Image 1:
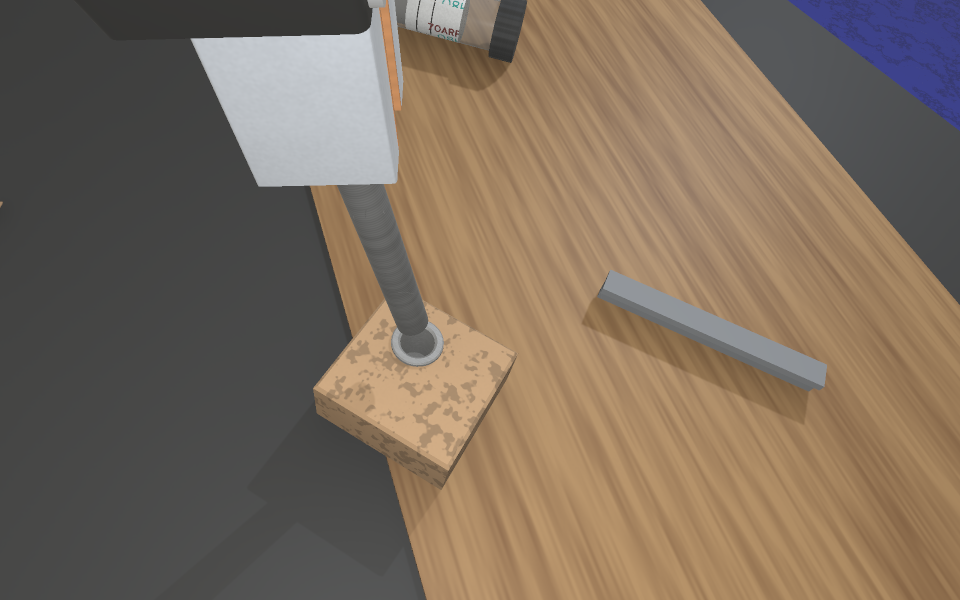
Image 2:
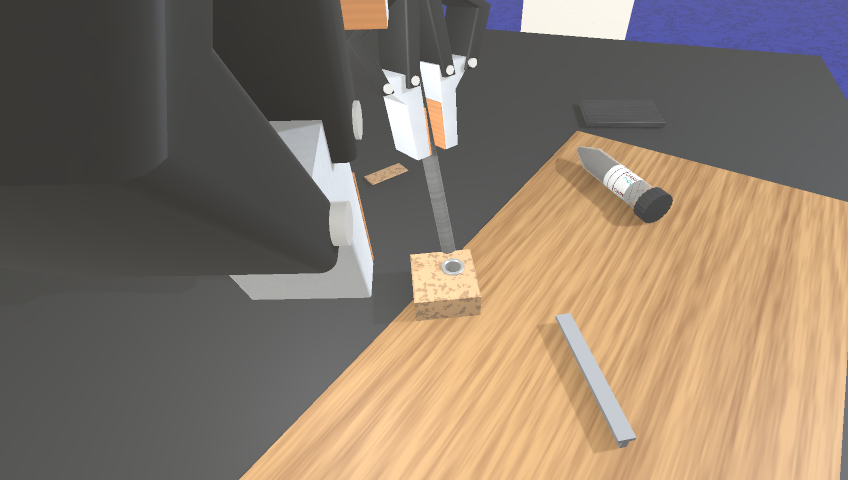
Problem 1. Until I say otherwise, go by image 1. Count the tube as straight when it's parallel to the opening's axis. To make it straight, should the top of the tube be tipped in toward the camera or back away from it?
It should be tipped 2 degrees back away from the camera.

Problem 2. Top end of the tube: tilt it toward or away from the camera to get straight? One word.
away

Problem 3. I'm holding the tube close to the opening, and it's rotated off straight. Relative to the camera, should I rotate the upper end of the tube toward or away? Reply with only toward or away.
away

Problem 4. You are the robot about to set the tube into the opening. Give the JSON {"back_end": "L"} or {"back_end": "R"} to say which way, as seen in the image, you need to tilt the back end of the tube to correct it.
{"back_end": "R"}

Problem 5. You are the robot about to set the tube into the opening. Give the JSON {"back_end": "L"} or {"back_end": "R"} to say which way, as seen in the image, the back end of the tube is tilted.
{"back_end": "L"}

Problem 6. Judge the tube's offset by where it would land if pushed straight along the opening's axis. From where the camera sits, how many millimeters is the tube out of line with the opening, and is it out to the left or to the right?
2.3 mm, to the left

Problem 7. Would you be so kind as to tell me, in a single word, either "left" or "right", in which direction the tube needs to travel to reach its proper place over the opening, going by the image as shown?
right

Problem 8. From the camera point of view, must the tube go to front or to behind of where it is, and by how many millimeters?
To behind, 1.8 mm

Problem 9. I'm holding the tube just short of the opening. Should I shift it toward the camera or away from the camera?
I should shift it away from the camera.

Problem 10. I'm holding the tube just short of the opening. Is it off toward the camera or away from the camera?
It's off toward the camera.
